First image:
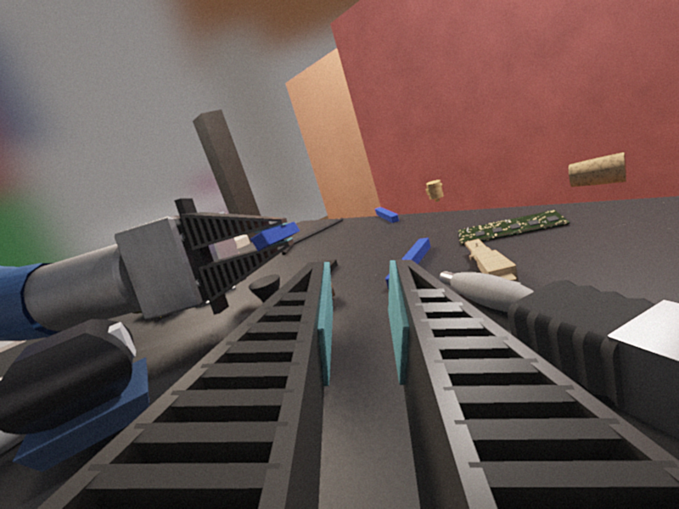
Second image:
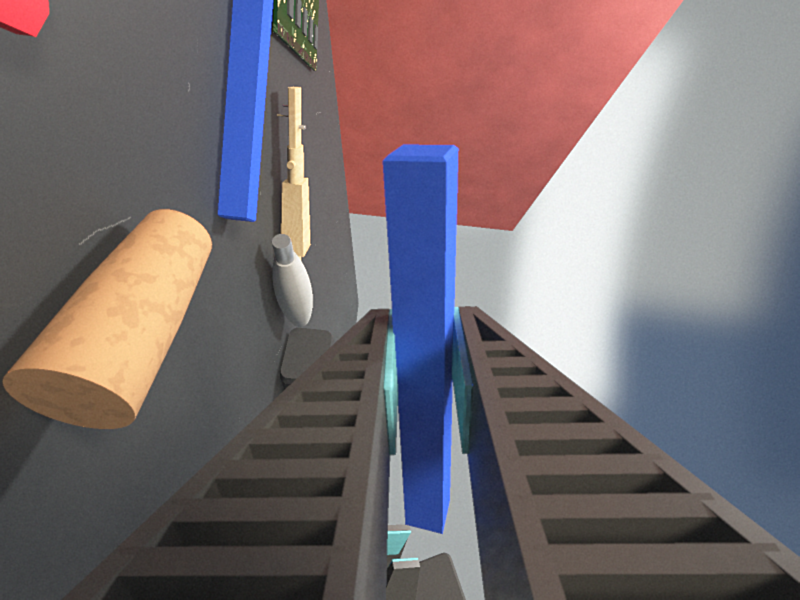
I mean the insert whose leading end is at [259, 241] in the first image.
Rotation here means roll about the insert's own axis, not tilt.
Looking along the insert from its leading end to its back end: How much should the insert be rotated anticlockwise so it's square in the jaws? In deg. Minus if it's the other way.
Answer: -15
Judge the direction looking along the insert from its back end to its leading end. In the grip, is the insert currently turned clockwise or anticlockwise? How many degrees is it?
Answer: clockwise, 15°
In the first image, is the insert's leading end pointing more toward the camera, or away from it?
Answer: toward
